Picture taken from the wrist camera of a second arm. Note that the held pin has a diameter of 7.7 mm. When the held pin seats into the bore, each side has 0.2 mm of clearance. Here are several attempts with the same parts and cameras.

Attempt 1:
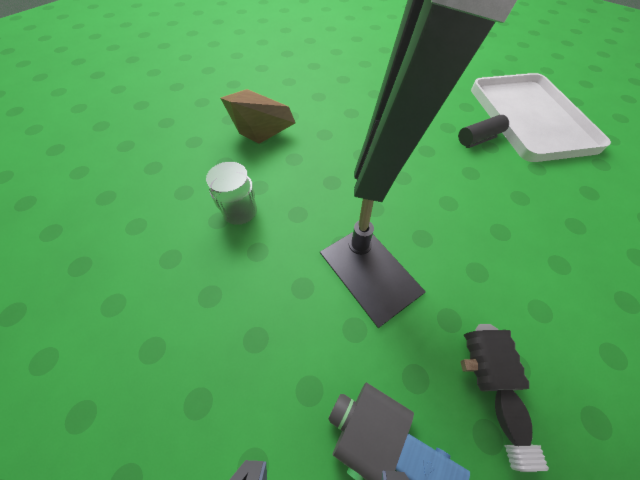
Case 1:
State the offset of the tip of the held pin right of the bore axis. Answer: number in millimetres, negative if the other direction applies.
-0.7

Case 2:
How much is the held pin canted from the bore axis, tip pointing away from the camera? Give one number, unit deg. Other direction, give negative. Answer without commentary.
-9

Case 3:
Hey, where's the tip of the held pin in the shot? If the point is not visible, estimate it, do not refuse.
(362, 228)

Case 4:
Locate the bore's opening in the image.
(364, 227)

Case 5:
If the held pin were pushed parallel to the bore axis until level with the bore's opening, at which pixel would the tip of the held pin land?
(362, 231)

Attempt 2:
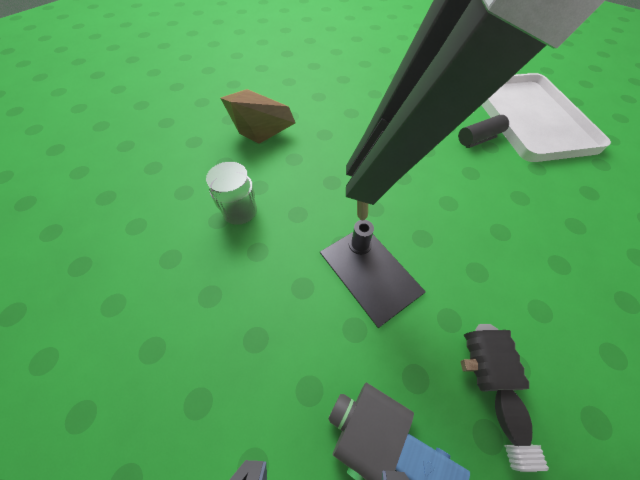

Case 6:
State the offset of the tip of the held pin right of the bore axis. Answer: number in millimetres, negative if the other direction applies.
-2.6

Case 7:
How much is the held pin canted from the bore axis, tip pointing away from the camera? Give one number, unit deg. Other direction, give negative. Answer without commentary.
+7

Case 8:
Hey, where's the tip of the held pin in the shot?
(362, 217)

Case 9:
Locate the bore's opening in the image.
(364, 227)

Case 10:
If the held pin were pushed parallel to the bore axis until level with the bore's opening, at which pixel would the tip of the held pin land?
(360, 228)

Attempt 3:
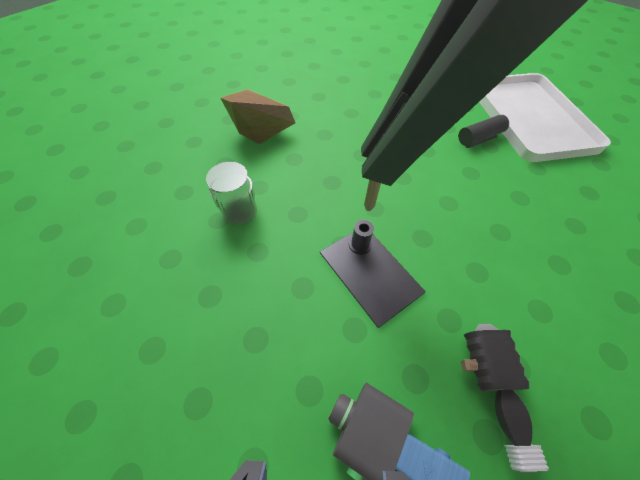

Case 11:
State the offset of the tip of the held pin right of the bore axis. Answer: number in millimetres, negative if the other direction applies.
0.0

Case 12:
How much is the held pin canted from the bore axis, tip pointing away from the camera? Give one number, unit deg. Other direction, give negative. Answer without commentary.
0

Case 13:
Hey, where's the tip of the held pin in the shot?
(368, 208)

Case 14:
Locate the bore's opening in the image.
(364, 227)

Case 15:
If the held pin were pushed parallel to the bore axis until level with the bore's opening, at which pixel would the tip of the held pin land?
(364, 227)

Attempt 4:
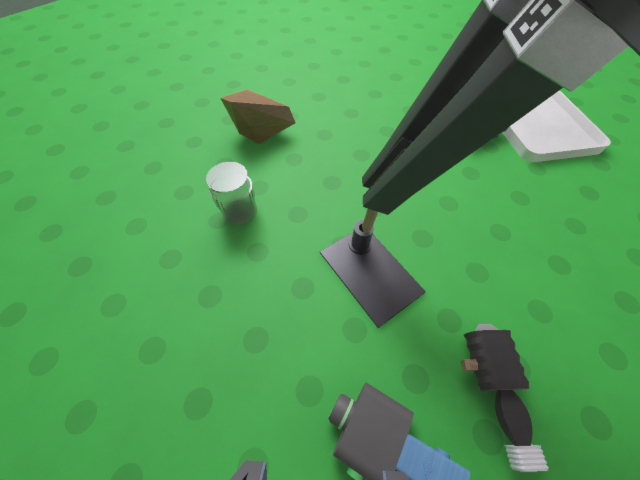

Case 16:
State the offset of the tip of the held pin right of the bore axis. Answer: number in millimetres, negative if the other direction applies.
+1.8

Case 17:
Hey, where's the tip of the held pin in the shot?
(366, 230)

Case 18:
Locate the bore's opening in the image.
(364, 227)

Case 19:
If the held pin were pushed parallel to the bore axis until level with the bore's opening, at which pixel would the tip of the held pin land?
(365, 231)

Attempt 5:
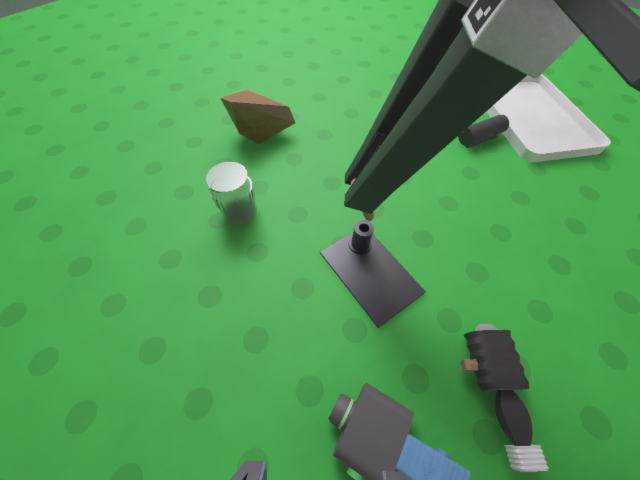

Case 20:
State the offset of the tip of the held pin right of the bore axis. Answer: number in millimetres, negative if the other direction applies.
+2.8

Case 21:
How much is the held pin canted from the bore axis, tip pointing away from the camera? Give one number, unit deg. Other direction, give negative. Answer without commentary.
+15

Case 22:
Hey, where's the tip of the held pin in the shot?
(370, 218)

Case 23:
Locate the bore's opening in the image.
(364, 227)

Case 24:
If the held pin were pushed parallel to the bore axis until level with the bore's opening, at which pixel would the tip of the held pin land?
(368, 223)

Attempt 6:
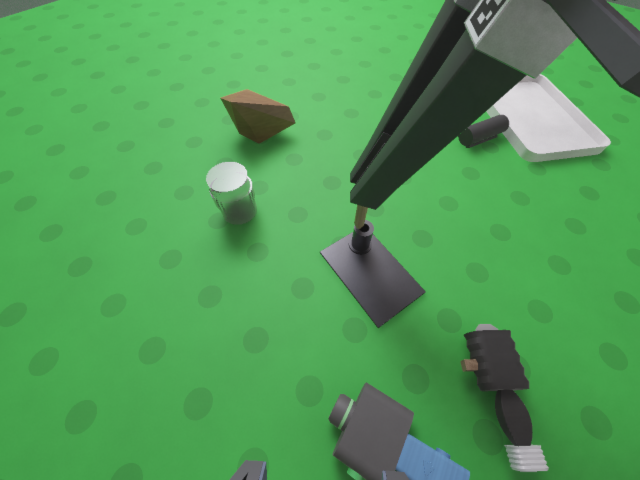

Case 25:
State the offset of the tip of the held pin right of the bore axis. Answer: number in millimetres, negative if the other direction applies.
-4.3

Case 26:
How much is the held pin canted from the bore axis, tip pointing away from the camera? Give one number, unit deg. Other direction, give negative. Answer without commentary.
0

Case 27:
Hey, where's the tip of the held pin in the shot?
(358, 226)

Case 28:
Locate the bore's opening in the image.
(364, 227)

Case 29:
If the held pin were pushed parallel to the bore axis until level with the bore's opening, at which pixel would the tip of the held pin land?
(358, 227)

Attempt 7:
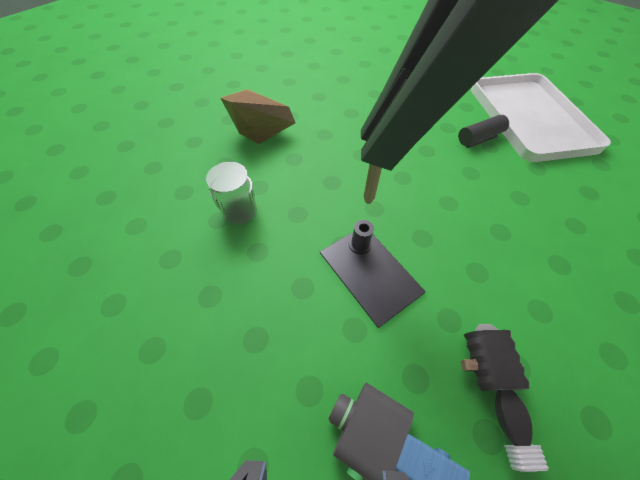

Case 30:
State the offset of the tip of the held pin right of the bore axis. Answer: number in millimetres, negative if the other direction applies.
-1.3

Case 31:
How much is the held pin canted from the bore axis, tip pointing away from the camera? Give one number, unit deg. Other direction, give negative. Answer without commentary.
-5

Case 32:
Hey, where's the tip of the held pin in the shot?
(368, 201)

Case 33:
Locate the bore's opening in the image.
(364, 227)

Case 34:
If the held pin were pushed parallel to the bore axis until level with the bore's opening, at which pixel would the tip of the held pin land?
(362, 229)

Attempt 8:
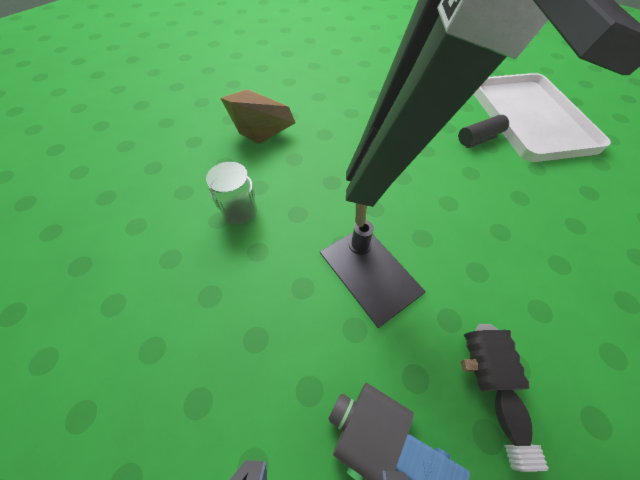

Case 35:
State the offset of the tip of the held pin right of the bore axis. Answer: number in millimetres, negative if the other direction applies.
-3.4

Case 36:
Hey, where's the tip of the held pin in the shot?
(360, 224)

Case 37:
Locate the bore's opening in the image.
(364, 227)

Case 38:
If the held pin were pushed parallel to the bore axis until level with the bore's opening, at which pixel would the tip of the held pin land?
(359, 227)
